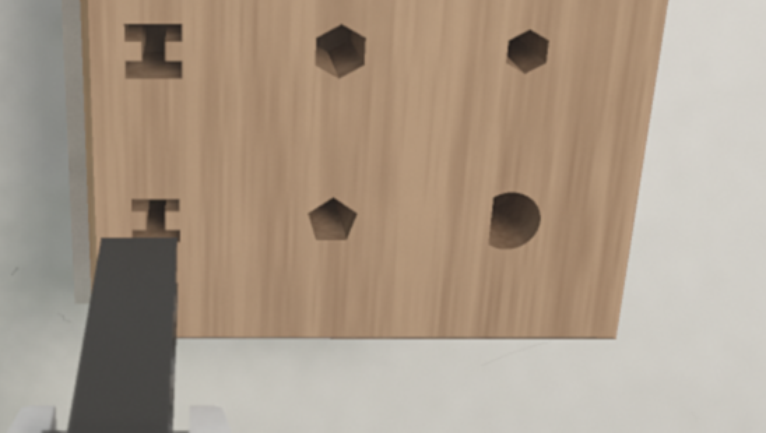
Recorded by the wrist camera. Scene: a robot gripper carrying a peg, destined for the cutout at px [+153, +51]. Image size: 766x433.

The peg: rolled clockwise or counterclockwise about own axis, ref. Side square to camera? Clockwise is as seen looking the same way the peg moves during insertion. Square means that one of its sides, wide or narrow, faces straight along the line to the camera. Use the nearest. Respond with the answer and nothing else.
counterclockwise
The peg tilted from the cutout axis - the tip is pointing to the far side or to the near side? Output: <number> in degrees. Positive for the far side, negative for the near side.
-5
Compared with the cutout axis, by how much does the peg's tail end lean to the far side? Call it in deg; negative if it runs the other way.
5
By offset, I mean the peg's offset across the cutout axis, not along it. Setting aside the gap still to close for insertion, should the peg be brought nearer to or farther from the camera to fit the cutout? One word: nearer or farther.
nearer
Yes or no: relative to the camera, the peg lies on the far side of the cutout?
Yes
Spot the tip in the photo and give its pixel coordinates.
(140, 268)
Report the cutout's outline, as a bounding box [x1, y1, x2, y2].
[124, 23, 182, 78]
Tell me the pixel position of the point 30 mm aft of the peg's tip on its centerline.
(125, 412)
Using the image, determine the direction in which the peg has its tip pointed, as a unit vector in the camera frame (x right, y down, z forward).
[0.01, -0.40, 0.92]
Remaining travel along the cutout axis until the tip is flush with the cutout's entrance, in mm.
59 mm
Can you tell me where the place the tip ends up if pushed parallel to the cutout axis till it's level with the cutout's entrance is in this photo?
(156, 124)
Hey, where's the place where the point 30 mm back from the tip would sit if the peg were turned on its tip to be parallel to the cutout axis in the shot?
(125, 395)
